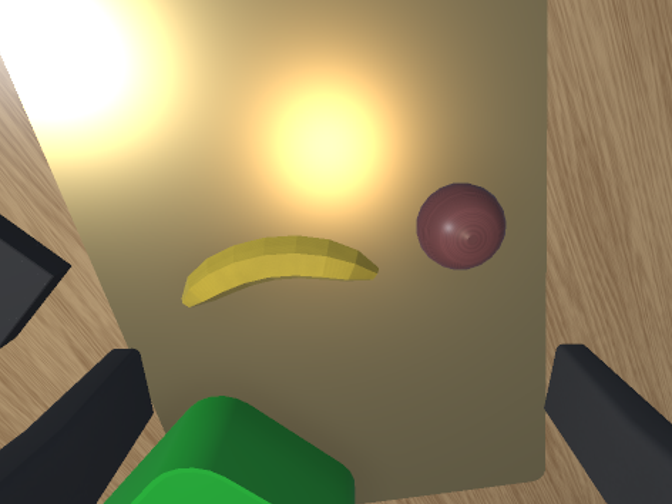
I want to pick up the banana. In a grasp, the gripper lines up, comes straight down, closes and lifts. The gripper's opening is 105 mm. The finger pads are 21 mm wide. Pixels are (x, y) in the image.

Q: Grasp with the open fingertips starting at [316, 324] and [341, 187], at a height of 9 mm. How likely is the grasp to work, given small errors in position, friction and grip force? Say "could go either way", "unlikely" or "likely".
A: likely
